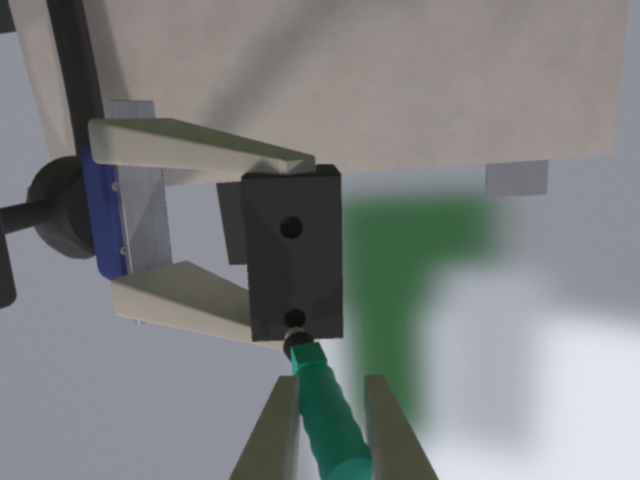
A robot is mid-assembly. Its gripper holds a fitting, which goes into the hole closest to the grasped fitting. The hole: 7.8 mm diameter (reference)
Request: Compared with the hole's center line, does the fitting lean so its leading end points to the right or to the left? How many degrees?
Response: left, 13 degrees
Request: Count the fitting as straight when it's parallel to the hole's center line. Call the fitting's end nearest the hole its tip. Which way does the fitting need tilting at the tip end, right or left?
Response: Right
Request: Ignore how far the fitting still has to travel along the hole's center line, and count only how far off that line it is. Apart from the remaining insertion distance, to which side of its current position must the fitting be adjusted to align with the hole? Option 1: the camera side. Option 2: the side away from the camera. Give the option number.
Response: 1
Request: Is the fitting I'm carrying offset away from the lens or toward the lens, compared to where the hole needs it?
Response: It's offset away from the lens.
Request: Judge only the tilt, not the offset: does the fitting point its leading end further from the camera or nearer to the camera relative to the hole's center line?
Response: nearer
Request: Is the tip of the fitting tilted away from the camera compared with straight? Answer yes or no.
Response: no
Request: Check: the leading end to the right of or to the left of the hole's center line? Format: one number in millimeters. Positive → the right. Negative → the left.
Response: 0.3
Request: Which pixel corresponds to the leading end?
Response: (295, 335)
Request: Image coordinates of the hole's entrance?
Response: (294, 318)
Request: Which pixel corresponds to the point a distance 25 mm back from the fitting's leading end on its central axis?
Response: (313, 382)
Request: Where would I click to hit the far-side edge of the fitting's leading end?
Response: (294, 344)
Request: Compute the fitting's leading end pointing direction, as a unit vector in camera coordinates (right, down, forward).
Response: [-0.26, -0.35, 0.90]
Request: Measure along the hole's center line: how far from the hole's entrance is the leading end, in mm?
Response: 6.4 mm
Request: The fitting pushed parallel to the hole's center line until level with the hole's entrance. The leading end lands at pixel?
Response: (295, 327)
